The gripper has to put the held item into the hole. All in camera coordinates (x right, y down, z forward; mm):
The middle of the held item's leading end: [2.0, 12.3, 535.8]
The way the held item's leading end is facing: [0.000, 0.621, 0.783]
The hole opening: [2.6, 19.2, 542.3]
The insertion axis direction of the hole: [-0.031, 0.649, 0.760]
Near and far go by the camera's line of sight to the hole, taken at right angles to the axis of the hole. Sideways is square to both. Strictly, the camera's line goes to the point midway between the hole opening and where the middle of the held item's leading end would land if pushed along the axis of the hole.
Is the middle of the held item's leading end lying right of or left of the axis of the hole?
Left
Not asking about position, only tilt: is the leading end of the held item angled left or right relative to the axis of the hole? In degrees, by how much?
Right, 2 degrees
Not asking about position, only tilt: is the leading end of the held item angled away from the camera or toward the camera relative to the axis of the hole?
Away
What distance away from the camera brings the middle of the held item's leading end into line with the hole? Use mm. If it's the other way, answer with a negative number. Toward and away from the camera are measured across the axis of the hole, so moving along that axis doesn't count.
-1.0
